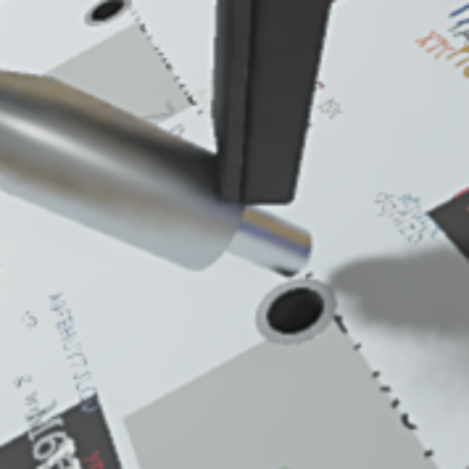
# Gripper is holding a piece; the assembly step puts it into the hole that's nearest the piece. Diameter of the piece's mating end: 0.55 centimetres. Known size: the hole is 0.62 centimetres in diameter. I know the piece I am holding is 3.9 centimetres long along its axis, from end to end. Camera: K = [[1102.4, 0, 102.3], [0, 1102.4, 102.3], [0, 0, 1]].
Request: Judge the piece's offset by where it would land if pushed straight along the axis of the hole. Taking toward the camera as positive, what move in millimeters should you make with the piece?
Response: 3.0 mm
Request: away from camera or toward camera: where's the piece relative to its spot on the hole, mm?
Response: away from camera, 3.0 mm
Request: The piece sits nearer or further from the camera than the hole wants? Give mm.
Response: Further, 3.0 mm.
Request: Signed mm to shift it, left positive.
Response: 3.1 mm
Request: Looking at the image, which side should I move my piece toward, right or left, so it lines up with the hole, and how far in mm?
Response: Left, 3.1 mm
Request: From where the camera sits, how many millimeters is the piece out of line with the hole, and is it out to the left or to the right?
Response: 3.1 mm, to the right
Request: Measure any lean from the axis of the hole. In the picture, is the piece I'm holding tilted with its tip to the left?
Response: No
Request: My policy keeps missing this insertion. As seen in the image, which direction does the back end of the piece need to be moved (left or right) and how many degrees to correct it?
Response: Right, 34 degrees
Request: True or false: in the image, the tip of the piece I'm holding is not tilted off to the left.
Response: True
